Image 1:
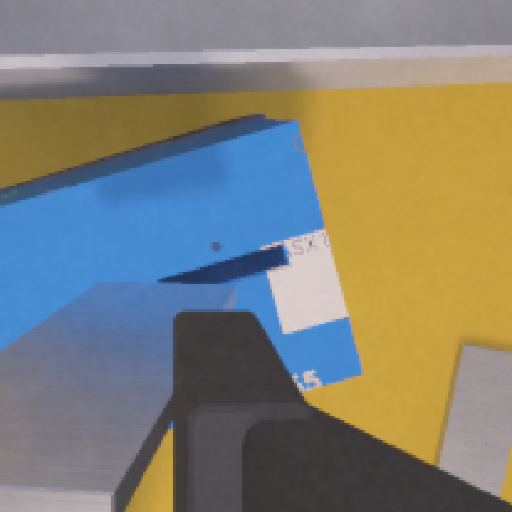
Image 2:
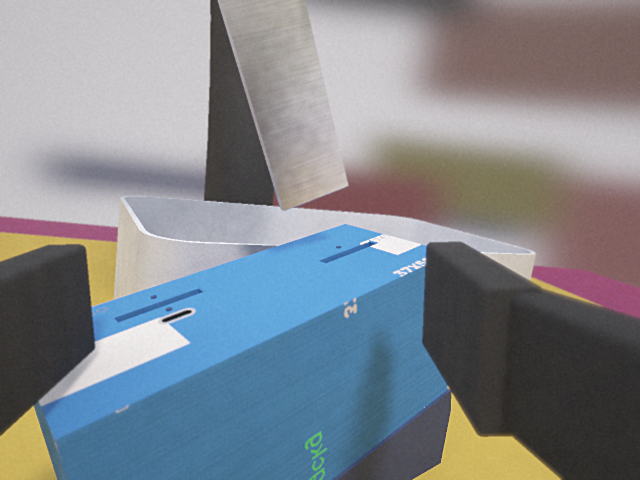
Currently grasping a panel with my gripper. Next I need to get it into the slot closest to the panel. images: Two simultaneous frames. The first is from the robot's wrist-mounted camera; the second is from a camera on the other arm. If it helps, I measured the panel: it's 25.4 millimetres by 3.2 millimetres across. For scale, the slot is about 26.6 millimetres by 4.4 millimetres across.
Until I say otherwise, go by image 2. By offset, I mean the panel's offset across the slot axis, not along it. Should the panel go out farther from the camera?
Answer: Yes
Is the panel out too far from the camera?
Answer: No
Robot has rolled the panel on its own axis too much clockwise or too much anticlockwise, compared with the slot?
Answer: clockwise
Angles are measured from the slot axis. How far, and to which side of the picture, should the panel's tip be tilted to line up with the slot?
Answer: 10.4° to the left
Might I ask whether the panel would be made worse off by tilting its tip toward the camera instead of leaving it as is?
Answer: No
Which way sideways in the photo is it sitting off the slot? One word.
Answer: left
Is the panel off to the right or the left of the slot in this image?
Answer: The left
